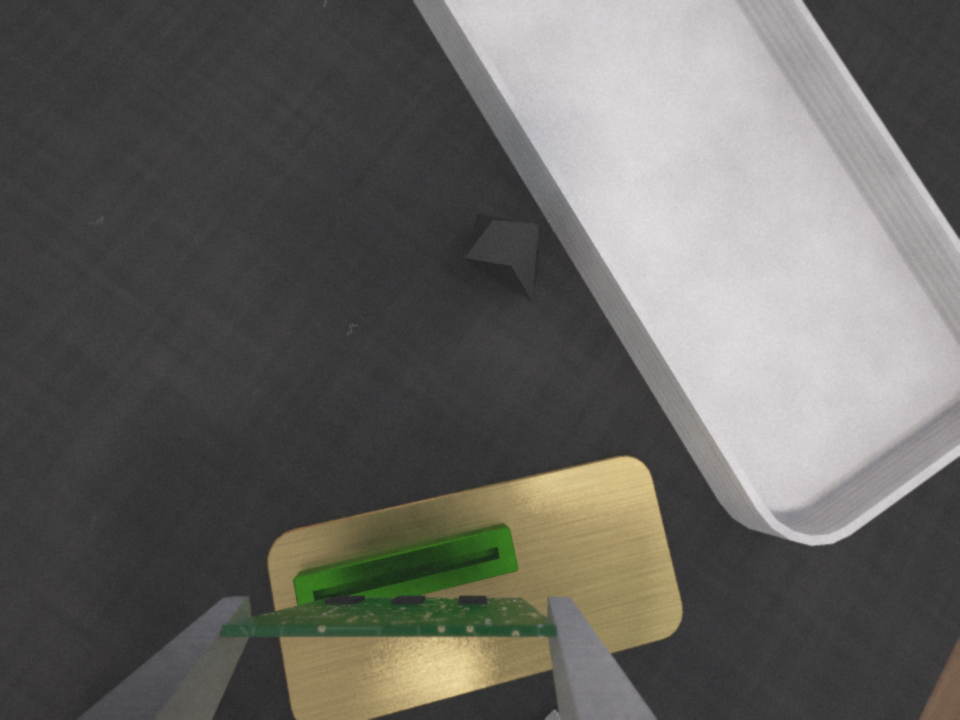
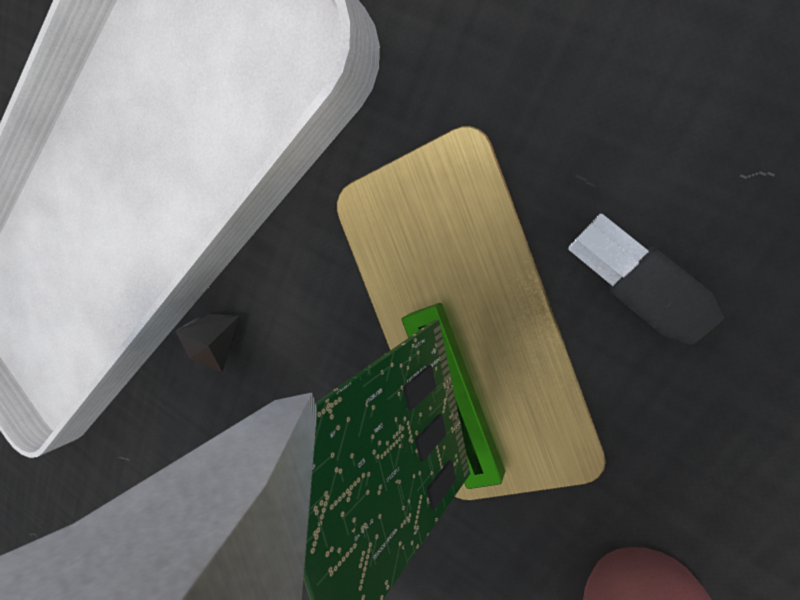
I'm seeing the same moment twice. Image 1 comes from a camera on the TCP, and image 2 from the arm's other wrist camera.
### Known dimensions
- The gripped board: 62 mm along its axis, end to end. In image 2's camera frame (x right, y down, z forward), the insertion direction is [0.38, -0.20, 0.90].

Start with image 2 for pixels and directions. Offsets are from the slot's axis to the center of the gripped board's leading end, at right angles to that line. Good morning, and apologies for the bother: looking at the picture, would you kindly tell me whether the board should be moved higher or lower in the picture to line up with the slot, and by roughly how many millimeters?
Lower, by 5 mm

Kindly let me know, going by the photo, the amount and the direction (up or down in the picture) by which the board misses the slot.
Up, 5 mm

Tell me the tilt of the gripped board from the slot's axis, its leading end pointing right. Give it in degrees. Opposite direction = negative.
11

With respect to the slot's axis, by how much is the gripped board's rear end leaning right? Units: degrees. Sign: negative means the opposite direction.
-11

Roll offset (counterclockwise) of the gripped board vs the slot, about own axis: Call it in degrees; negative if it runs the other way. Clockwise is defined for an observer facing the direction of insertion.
-12

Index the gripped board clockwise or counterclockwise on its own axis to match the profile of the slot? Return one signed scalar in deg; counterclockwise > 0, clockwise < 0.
12

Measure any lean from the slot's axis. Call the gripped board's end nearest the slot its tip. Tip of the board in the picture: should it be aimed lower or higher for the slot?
lower

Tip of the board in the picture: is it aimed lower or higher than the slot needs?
higher

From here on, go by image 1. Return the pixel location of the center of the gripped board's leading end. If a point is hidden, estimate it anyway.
(424, 601)

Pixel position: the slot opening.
(408, 574)

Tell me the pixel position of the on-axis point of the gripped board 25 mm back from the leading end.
(414, 609)

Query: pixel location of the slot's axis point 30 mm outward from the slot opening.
(407, 609)

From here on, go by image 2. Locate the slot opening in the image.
(451, 400)

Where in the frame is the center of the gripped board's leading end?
(453, 399)

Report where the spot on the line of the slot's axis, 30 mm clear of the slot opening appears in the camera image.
(419, 445)

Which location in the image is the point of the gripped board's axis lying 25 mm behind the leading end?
(407, 447)

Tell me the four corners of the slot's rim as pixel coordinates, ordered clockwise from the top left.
(417, 327), (426, 324), (483, 473), (474, 475)

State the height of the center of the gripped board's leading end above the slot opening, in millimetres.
10

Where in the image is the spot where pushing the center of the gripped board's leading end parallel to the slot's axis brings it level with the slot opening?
(461, 387)

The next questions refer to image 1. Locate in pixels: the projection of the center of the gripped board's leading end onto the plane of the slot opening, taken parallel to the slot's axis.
(423, 590)

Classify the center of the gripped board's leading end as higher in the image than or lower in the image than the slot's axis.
lower

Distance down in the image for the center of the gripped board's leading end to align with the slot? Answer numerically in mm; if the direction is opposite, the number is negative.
-4
